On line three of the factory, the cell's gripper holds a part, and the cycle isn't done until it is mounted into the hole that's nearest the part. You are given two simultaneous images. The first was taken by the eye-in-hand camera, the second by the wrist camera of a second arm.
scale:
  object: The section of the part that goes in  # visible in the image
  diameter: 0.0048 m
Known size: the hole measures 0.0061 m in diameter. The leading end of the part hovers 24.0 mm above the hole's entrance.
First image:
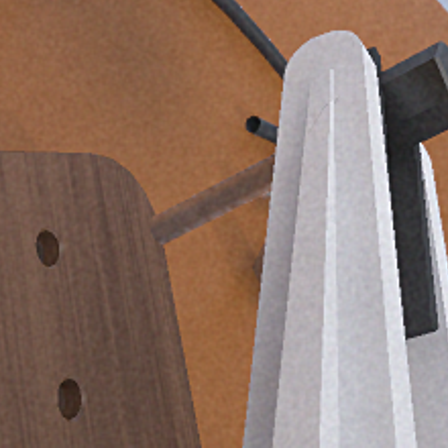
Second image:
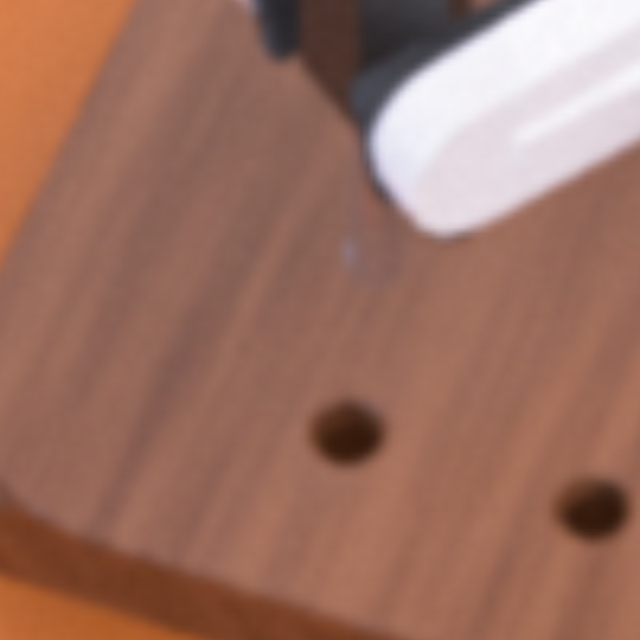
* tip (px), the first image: (160, 229)
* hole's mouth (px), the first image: (50, 247)
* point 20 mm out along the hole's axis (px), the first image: (149, 214)
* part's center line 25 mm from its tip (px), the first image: (280, 168)
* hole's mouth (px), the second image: (347, 430)
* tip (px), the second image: (376, 262)
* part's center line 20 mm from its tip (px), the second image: (381, 155)
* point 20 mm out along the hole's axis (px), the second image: (320, 308)
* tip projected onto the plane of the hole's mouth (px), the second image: (404, 411)
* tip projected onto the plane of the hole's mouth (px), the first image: (37, 269)
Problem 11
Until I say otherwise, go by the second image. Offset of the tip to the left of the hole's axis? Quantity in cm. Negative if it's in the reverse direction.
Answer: -0.52
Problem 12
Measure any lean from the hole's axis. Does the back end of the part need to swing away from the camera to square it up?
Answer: Yes
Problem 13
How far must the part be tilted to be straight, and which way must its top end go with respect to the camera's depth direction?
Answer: 10 degrees, top end away from the camera
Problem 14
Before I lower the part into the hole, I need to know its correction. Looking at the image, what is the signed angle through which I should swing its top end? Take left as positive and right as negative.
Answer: 5°
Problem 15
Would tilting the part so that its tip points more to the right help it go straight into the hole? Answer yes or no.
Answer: yes
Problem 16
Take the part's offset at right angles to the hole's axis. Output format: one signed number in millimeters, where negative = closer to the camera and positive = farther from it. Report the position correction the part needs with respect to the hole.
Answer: -0.8
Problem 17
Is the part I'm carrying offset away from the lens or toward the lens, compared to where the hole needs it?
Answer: It's offset away from the lens.
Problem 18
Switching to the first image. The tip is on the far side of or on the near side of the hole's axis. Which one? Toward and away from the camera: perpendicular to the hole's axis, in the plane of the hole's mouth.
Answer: near side
